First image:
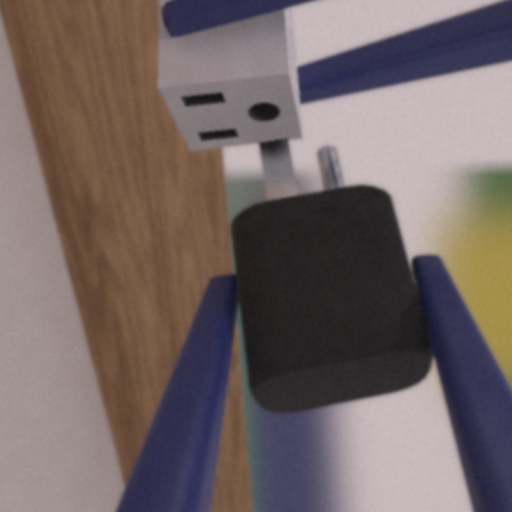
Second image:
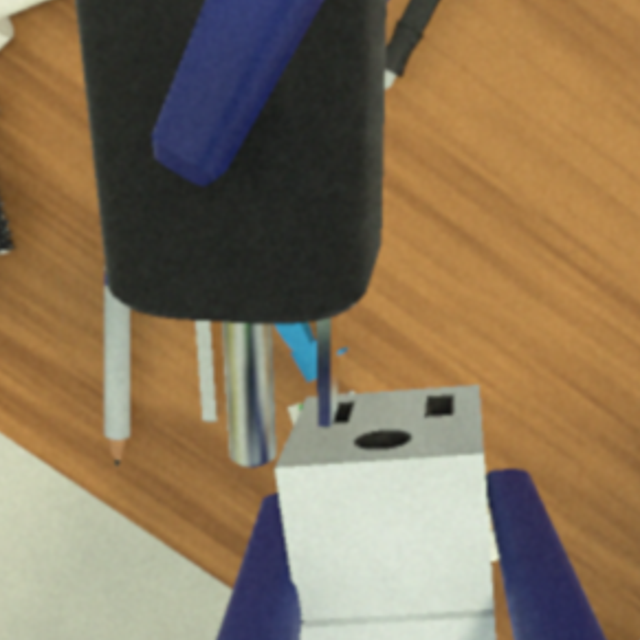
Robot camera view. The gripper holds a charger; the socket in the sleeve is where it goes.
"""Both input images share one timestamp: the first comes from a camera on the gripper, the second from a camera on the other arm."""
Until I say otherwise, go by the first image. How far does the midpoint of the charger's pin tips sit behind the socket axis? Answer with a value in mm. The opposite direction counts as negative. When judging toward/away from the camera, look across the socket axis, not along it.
+10.6
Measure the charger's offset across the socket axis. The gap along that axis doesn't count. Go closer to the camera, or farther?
Closer.
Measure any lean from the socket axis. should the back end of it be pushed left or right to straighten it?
left
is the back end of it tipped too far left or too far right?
right
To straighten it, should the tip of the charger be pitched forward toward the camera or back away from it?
The tip should be pitched forward toward the camera.
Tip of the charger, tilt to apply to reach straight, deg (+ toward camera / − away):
8°
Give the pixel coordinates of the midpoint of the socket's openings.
[235, 115]
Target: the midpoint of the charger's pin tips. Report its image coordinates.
[300, 155]
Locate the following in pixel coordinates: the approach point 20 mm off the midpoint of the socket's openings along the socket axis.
[239, 201]
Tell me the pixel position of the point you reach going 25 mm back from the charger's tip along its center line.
[318, 250]
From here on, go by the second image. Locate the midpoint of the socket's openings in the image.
[386, 422]
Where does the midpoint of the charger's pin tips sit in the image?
[263, 434]
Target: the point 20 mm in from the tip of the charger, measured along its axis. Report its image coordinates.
[256, 251]
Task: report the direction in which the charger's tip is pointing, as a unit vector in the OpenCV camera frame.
[-0.04, 0.87, 0.48]
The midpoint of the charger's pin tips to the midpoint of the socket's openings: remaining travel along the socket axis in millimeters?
3.7 mm
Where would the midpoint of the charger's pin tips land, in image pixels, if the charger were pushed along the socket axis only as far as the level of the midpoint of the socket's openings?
[268, 465]
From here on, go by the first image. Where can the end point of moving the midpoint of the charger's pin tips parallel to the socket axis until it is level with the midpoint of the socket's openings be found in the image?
[299, 141]
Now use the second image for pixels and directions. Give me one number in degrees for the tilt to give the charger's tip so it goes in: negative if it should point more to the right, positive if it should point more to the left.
-6°
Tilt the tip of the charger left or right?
Right
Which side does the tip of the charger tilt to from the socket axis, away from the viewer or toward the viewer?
Away
